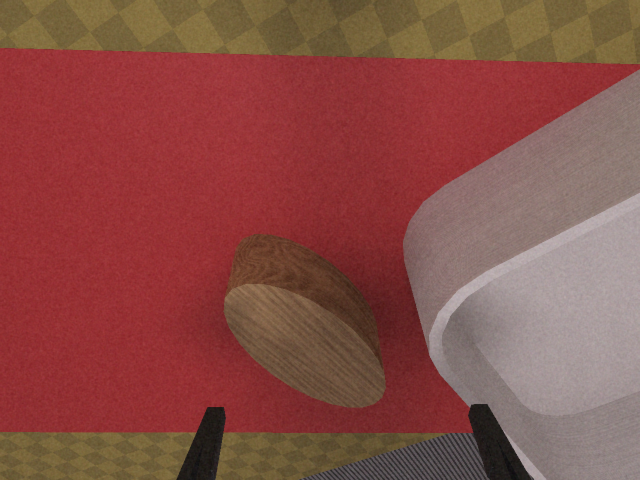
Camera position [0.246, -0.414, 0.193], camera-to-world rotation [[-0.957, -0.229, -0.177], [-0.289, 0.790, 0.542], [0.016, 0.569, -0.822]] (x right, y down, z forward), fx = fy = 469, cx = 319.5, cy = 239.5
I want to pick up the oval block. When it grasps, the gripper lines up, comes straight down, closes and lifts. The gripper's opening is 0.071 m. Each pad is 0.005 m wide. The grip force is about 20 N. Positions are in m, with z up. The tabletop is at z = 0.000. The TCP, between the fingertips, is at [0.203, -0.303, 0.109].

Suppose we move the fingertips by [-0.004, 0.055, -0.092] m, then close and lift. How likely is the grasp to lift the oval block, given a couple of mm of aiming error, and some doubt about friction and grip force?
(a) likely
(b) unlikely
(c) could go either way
a

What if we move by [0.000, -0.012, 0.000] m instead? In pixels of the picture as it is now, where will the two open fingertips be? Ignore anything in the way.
[233, 385] and [489, 383]

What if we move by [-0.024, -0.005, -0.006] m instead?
[310, 399] and [542, 397]

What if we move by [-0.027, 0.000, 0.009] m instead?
[316, 454] and [563, 451]

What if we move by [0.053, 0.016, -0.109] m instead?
[143, 216] and [292, 216]

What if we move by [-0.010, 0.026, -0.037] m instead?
[252, 372] and [434, 371]

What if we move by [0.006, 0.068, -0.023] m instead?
[187, 459] and [362, 457]

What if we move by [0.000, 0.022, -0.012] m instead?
[218, 419] and [430, 416]
